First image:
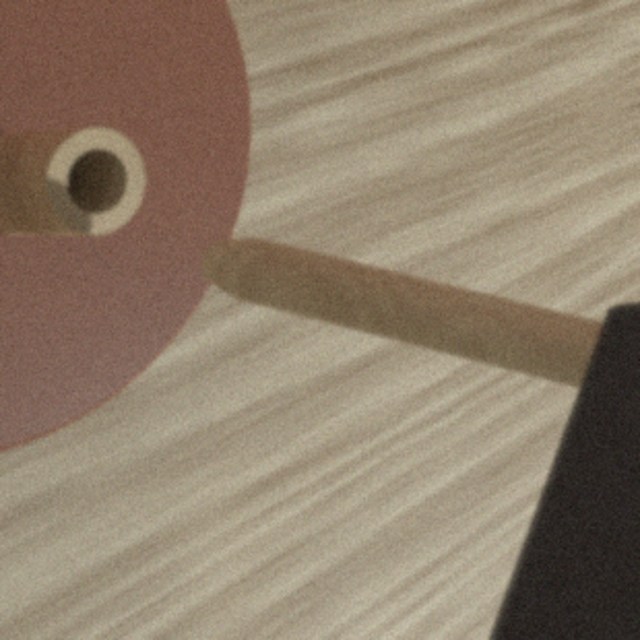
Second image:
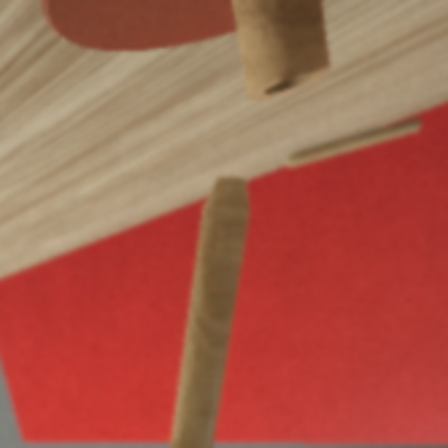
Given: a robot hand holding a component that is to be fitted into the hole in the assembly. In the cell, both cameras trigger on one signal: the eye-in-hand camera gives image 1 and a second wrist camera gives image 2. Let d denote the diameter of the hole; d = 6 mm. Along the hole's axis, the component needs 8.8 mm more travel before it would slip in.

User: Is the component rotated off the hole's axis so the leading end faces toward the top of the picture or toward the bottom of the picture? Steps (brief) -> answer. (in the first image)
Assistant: Leading end at [214, 260]
30 mm back along its center line: [509, 334]
If it were straight, that would be at [458, 264]
The difference has a component of 75.4 px toward the bottom of the picture
At about 12.31 px/mm, that's 75.4 / 12.31 = 6.1 mm
Its rear end leans asin(6.1 / 30) = 12° that way, so its leading end points toward the top of the picture
So: Up

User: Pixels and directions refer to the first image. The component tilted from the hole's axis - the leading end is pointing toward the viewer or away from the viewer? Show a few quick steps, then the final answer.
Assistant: Leading end at [214, 260]
30 mm back along its center line: [509, 334]
If it were straight, that would be at [458, 264]
The difference has a component of 69.8 px away from the viewer
At about 8.49 px/mm, that's 69.8 / 8.49 = 8.2 mm
Its rear end leans asin(8.2 / 30) = 16° that way, so its leading end points toward the viewer
So: Toward

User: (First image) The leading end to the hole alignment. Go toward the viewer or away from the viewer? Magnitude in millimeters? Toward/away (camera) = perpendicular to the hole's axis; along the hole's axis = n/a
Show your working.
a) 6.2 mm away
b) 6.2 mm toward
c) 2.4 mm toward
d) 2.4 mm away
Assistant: The first image: leading end at [214, 260], hole at [97, 181]
The second image: leading end at [231, 179], hole at [288, 84]
Let g be the gap along the axis, d the offset away from the first image's camera, and s the offset downward in the first image
s ≈ 7.1 mm
In the first image it looks 9.7 mm out along the axis: 0.55 g + 0.83 d - 0.04 s = 9.7
In the second image it looks 7.8 mm out along the axis: 0.98 g + 0.06 d - 0.17 s = 7.8
Solving: g = 8.8 mm, d = 6.2 mm
So: b

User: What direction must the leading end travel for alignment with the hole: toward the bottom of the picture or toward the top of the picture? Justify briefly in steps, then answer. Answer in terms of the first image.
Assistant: Leading end at [214, 260], hole at [97, 181]
Gap along the axis ≈ 8.8 mm
Pushed straight in, it lands at [153, 259]
Its miss has a component of 78.3 px toward the bottom of the picture
Scale that way ≈ 10.96 px/mm
Offset = 78.3 / 10.96 = 7.1 mm
So: Up
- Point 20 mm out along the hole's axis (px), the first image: [243, 177]
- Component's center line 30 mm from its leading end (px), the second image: [195, 420]
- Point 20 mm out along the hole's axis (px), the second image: [313, 254]
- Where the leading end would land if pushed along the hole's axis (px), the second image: [217, 101]
